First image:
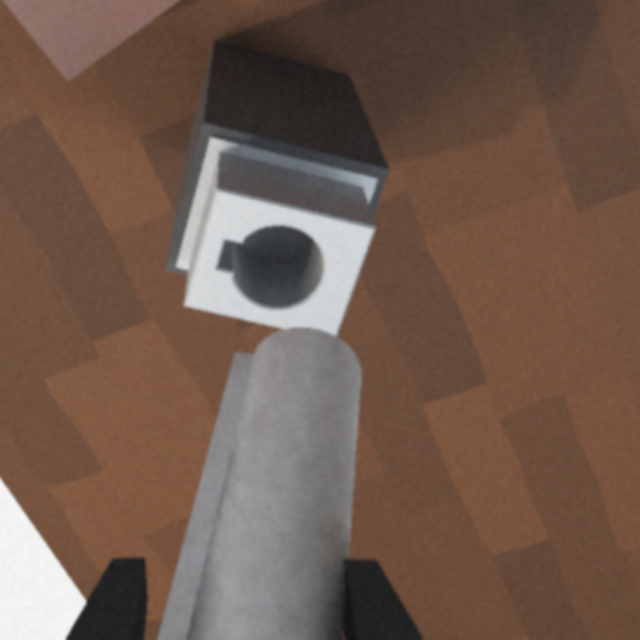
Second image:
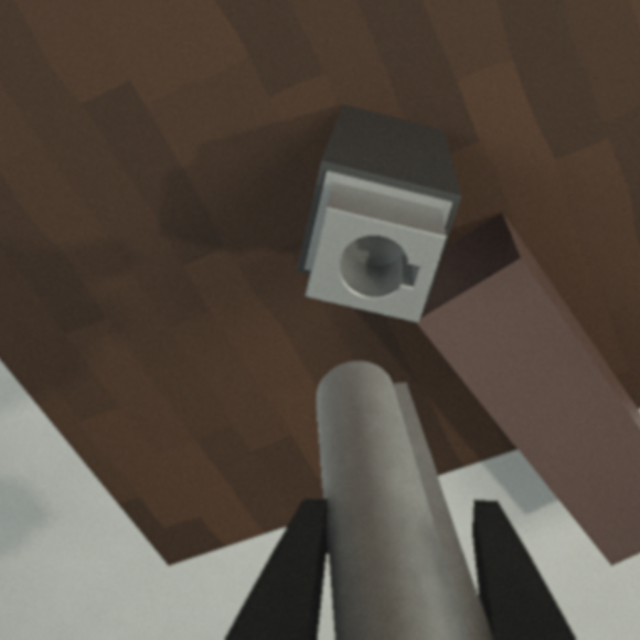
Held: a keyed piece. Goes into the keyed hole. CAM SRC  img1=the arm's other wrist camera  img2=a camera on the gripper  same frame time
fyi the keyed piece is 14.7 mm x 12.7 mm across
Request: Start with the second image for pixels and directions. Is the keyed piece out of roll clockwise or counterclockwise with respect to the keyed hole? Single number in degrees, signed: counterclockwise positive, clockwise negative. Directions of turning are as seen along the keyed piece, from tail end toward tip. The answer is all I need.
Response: 15
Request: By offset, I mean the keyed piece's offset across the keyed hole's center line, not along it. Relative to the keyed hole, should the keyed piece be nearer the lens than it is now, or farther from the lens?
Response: Nearer
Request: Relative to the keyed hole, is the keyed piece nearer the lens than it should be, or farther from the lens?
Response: Farther
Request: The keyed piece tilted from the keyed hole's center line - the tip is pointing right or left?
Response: left
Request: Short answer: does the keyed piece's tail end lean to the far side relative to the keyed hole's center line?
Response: no
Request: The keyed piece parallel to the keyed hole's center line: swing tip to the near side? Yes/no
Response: yes
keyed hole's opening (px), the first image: (278, 268)
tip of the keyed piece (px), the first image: (306, 369)
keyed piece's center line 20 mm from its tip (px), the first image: (285, 502)
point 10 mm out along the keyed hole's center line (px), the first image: (280, 300)
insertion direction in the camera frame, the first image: [0.02, -0.40, 0.92]
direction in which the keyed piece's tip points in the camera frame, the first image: [0.18, -0.48, 0.86]
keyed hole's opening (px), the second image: (374, 267)
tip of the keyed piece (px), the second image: (355, 395)
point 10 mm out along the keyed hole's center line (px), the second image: (372, 290)
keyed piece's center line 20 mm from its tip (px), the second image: (369, 474)
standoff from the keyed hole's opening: 0.036 m
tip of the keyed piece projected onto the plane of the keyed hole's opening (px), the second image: (365, 291)
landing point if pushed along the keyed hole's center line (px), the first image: (290, 236)
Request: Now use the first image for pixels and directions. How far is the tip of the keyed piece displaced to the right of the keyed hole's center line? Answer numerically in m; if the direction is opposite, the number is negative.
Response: 0.002
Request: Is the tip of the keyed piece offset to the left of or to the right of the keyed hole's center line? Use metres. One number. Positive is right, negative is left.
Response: 0.002
